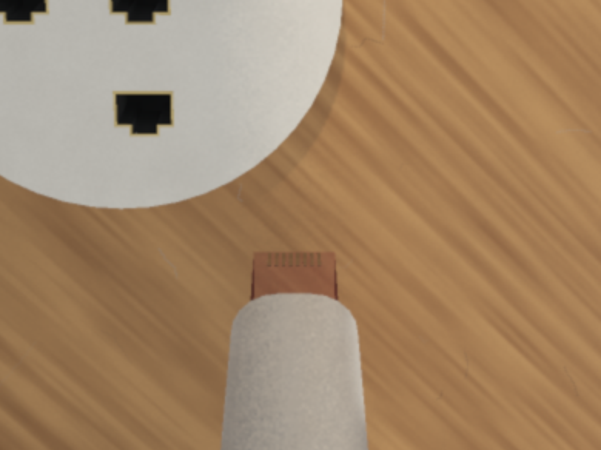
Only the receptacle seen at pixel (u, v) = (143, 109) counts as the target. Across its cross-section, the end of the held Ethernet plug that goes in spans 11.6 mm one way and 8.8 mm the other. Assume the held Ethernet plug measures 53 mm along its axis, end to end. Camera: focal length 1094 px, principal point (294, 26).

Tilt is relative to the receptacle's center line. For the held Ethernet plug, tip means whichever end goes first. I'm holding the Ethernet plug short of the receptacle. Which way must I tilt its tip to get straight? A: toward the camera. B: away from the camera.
B

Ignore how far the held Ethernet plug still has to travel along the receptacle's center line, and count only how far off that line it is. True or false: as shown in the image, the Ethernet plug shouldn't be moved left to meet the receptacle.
False

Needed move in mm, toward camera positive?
-14 mm

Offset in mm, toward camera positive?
14 mm

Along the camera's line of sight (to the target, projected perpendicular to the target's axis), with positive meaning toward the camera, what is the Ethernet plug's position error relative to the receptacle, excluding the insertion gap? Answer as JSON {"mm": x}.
{"mm": 14}

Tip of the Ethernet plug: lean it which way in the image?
Right
